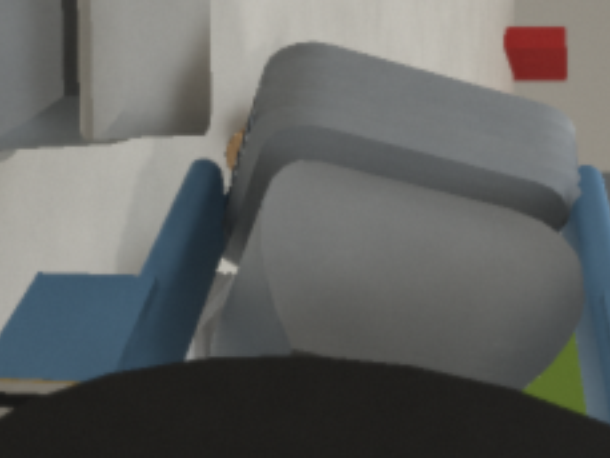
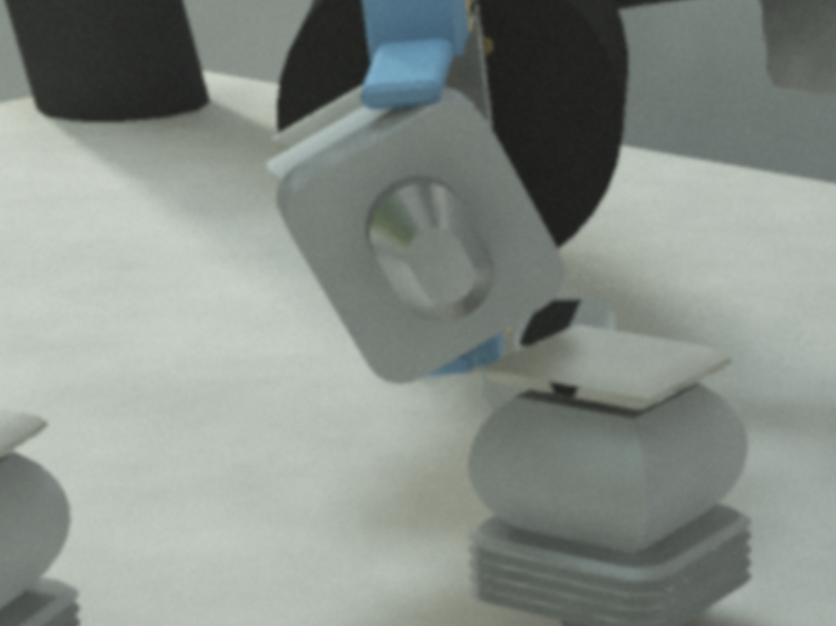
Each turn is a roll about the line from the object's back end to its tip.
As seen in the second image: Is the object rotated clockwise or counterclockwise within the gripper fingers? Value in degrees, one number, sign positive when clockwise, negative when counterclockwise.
-20.9

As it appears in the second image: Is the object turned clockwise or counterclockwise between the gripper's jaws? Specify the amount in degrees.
counterclockwise, 20.9°

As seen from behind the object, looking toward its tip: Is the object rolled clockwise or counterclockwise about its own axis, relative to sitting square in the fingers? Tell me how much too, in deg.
clockwise, 20.9°

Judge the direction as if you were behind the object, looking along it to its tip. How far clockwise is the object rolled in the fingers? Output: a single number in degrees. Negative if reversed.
20.9

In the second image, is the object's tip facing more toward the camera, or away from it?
toward
